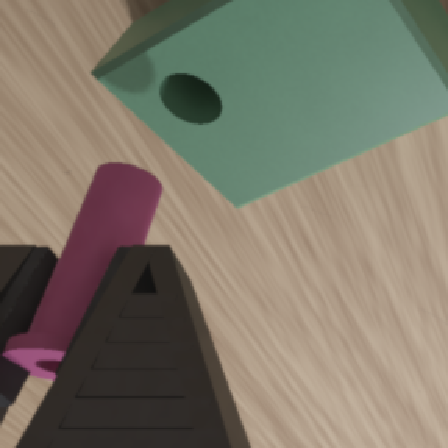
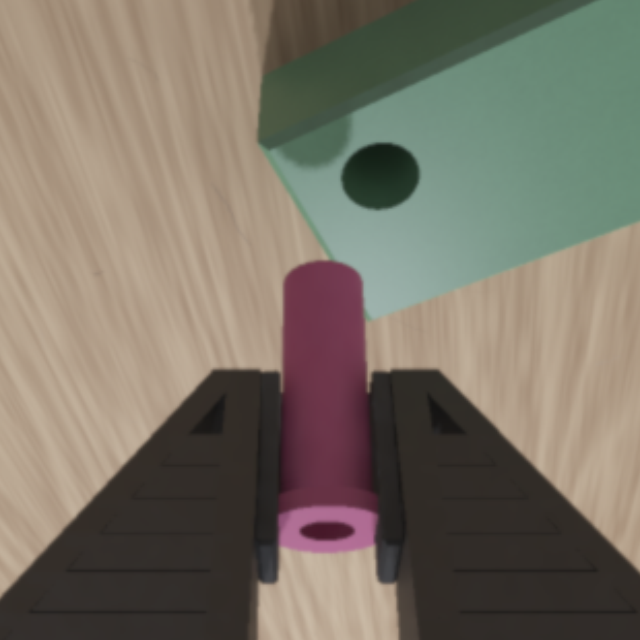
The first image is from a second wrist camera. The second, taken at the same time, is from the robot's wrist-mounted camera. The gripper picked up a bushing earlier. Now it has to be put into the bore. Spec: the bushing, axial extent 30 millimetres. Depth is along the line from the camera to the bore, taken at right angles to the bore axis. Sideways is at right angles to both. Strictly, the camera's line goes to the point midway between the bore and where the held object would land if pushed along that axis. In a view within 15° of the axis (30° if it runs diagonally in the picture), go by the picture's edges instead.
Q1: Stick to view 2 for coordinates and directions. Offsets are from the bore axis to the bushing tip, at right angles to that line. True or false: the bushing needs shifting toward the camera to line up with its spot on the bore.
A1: True
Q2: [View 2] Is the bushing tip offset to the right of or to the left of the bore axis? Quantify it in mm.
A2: 8 mm left
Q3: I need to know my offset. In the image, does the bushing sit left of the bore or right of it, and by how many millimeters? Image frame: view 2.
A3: Left of it, 8 mm
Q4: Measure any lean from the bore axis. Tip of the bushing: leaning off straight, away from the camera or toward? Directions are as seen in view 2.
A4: Toward
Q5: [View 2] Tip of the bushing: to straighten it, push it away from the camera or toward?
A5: Away
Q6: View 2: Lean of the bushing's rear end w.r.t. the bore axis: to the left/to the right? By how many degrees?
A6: 1.2° left
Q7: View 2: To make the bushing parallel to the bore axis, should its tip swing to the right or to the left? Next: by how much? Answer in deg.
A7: 1.2° left
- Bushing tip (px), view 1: [129, 181]
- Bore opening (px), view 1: [190, 99]
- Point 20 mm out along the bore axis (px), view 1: [142, 180]
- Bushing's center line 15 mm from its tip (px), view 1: [97, 267]
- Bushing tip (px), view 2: [323, 285]
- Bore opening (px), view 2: [380, 177]
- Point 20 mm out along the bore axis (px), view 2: [392, 284]
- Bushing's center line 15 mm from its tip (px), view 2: [324, 398]
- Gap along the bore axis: 13 mm
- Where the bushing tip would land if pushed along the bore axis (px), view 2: [321, 219]
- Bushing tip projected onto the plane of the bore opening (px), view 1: [161, 131]
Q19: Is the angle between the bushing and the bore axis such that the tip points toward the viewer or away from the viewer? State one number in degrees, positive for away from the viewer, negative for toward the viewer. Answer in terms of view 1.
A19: -9.7
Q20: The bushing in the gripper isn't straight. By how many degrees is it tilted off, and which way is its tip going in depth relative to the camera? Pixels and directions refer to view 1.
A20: 9.7°, tip toward the camera
